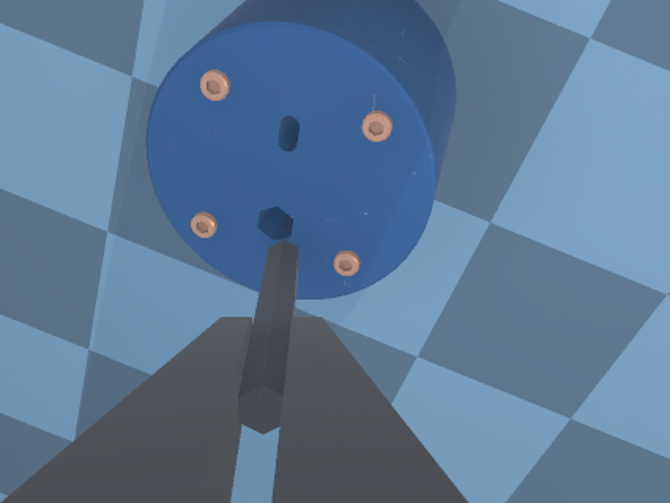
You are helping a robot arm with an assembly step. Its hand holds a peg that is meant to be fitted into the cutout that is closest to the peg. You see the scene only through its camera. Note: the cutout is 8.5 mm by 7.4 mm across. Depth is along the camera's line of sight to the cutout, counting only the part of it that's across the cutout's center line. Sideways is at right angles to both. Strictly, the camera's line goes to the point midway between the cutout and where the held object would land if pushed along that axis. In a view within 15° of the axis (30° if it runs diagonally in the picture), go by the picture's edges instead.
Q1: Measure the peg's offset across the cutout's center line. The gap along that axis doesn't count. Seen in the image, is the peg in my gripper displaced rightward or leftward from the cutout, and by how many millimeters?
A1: Rightward, 4.7 mm

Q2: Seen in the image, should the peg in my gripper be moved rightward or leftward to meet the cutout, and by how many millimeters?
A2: Leftward, 4.7 mm

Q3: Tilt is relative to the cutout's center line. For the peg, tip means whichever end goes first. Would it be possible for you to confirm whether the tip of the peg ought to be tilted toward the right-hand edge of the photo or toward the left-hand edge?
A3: It ought to be tilted toward the right-hand edge.

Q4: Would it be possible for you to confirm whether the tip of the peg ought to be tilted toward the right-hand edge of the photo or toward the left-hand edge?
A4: It ought to be tilted toward the right-hand edge.

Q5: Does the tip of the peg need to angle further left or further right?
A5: Further right

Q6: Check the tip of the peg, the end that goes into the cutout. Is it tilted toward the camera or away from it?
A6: Away from it

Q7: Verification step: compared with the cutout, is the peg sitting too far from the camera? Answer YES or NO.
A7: YES

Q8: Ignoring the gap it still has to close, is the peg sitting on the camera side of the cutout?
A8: No

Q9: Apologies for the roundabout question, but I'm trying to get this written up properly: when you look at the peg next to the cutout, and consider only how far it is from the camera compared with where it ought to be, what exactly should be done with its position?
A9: Move it closer to the camera

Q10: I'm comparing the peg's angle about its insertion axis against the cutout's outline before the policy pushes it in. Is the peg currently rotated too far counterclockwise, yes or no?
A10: Yes.
